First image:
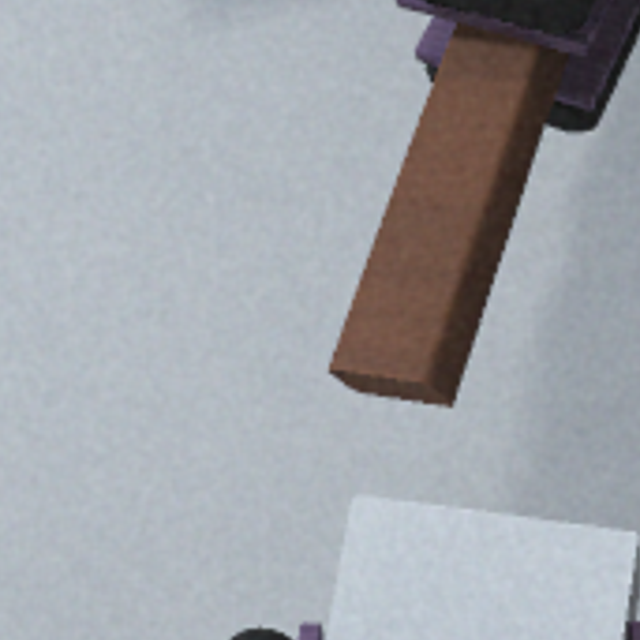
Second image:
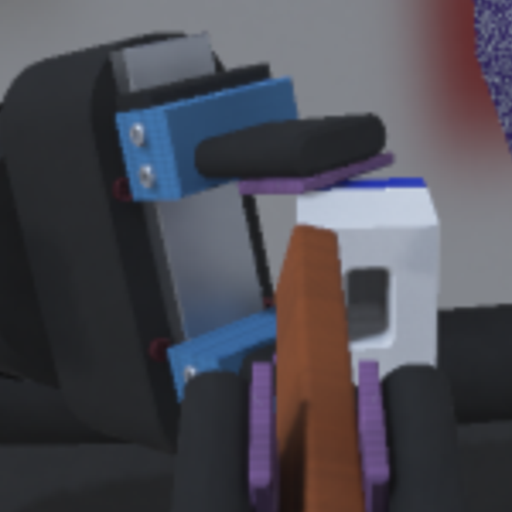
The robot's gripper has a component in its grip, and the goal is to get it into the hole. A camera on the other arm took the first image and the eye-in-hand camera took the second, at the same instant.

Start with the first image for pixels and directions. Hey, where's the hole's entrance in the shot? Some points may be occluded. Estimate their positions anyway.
(507, 534)
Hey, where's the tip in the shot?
(390, 388)
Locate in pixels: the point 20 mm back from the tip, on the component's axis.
(449, 215)
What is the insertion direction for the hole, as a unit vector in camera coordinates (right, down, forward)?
[-0.17, 0.97, -0.17]
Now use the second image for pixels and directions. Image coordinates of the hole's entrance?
(368, 308)
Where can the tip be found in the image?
(306, 264)
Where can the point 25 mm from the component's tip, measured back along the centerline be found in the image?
(312, 363)
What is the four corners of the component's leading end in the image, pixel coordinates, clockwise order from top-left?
(294, 221), (340, 231), (317, 304), (273, 295)
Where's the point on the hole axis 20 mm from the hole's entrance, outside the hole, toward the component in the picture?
(377, 367)
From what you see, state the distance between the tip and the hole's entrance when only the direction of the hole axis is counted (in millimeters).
11
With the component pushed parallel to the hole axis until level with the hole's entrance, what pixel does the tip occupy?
(305, 235)
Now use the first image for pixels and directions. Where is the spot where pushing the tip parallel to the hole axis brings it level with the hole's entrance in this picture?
(368, 497)
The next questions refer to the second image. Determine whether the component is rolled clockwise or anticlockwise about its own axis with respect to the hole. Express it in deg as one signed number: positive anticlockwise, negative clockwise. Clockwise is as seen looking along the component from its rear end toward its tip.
-16
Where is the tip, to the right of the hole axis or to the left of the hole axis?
left
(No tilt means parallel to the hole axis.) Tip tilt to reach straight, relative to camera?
7° away from the camera.
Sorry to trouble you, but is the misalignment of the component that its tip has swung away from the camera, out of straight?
No
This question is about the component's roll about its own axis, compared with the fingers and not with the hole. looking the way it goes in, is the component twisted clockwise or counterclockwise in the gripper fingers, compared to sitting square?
clockwise
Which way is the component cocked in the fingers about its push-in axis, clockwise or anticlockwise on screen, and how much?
clockwise, 16°
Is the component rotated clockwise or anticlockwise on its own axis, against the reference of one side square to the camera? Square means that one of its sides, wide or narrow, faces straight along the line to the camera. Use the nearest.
clockwise
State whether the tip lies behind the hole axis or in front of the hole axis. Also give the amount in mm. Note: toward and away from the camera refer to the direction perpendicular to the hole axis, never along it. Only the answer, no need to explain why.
13 mm in front
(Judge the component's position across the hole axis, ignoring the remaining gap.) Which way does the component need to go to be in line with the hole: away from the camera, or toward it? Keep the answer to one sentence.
It needs to go away from the camera.
